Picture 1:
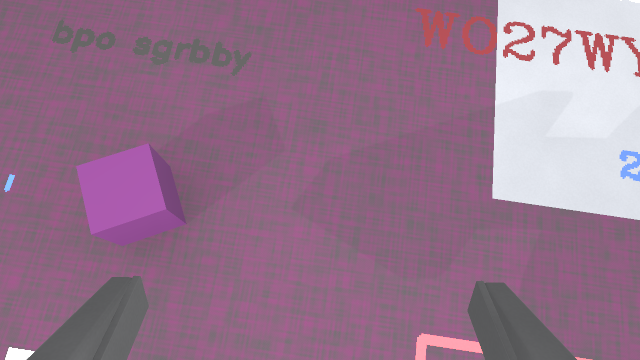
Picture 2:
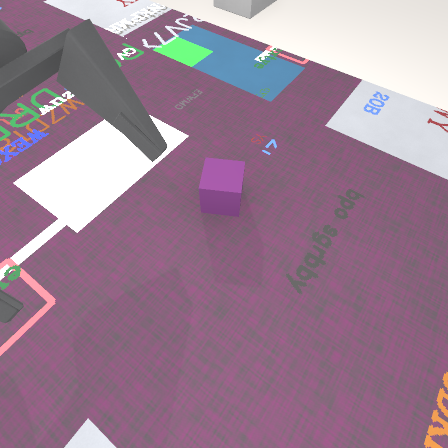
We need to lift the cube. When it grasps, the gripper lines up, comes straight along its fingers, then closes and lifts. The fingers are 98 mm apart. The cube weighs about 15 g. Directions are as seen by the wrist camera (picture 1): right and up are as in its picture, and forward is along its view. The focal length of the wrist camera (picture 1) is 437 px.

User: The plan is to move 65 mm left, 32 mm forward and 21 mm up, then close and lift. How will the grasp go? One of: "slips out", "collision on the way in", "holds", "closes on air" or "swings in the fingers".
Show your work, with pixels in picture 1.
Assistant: Open fingertips: (5, 213) and (269, 218)
Their height above the table: 11 mm
Way in: clear.
The fingers overlap it by 16 mm from their tips.
Width at the pads: 28 mm
Once gripped, the pads press on it about 10° from head-on.
Weight: about 15 g
Center of mass: (134, 196)
The pads can hold that.
Answer: holds

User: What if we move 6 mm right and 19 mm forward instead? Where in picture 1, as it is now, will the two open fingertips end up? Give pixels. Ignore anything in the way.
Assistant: (184, 276) and (468, 280)
